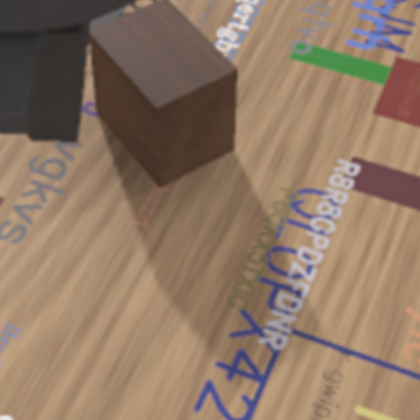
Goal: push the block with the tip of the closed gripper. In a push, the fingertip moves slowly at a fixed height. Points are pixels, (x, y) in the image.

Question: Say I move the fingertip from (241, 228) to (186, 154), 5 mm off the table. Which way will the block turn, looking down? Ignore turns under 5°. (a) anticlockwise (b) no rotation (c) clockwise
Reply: b
